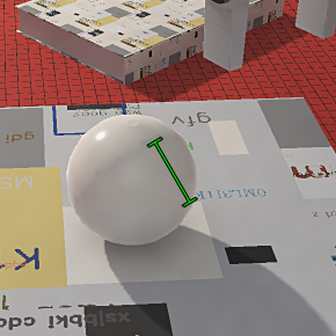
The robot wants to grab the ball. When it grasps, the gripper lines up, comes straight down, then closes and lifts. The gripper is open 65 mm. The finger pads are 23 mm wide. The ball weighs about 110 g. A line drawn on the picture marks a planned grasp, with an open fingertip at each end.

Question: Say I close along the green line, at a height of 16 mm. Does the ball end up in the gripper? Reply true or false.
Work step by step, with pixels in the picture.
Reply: Open fingertips: (154, 142) and (189, 202)
Way in: a finger hits the ball at (174, 133).
Answer: false
